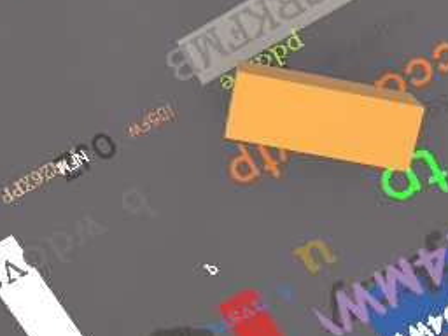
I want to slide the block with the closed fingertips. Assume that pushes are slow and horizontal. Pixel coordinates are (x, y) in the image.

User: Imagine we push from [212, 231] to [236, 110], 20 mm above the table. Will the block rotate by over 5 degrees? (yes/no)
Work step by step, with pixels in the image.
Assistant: In the image, it goes mostly up.
The center of mass is at [320, 114]. Projected to the push's height, it's at [323, 119].
The push's line passes left of the center of mass.
Pushing up, left of the center of mass, turns it clockwise.
Answer: yes
